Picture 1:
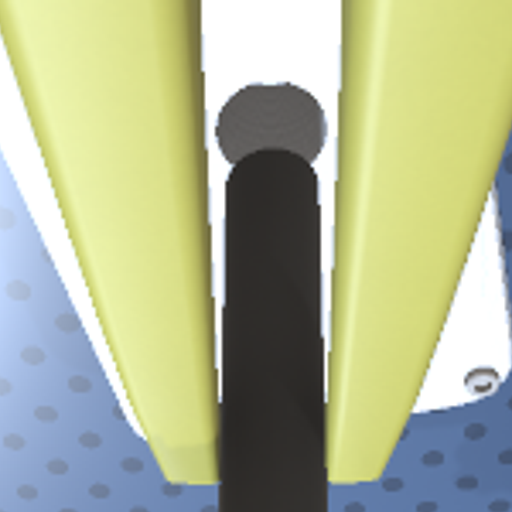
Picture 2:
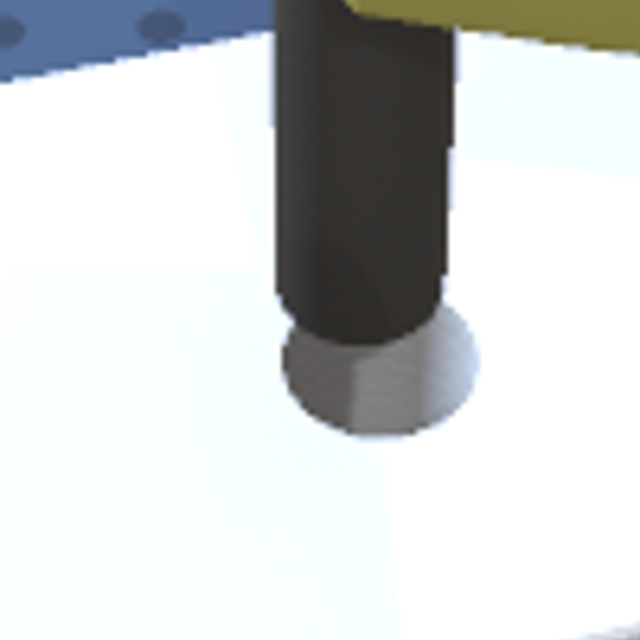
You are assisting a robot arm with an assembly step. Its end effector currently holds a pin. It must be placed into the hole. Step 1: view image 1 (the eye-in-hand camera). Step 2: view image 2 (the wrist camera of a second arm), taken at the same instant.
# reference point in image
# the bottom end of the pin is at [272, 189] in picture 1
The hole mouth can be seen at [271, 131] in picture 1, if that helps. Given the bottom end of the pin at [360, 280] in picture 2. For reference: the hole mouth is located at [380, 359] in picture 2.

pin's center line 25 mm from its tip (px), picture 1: [272, 333]
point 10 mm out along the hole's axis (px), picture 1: [271, 184]
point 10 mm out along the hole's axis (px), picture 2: [383, 269]
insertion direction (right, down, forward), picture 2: [-0.05, 0.71, 0.70]
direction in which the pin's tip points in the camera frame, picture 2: [-0.05, 0.71, 0.70]
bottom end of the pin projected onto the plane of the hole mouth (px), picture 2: [359, 360]
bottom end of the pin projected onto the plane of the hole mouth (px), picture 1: [271, 142]

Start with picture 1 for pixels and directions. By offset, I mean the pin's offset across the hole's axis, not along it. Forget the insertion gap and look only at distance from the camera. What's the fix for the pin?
Move it toward the camera.

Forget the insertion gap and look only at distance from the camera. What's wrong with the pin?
Too far from the camera.

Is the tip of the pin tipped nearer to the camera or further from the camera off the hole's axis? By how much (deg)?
0°
